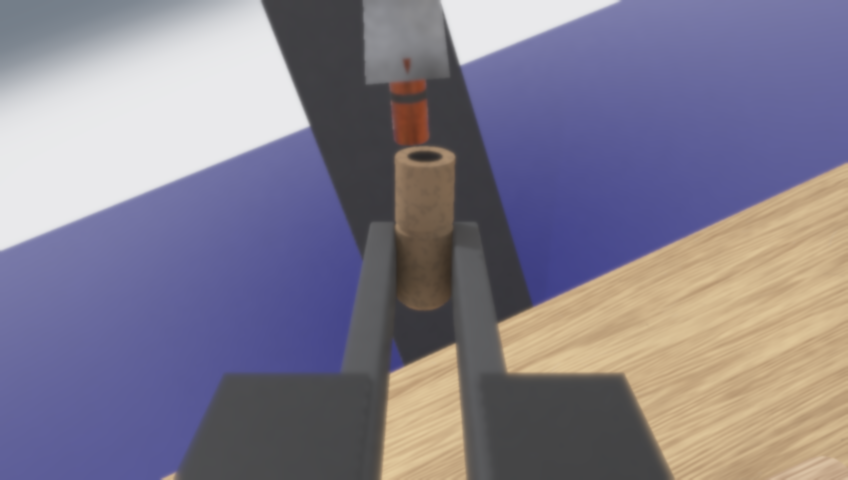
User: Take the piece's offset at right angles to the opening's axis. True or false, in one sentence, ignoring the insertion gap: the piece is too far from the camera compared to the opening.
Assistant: False, it is not too far from the camera.

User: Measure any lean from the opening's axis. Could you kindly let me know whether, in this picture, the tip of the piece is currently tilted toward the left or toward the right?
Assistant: The tip is tilted toward the right.

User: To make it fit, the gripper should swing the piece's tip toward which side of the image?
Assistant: Left

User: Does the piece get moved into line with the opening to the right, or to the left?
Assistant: right

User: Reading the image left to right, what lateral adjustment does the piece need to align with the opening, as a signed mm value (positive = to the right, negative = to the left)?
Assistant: +2 mm

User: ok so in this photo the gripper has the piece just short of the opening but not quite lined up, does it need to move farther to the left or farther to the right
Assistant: farther to the right

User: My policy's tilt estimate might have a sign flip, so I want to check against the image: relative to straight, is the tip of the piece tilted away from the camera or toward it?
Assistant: The tip is tilted away from the camera.

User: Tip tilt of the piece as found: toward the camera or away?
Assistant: As found, the tip is tilted 3° away from the camera.
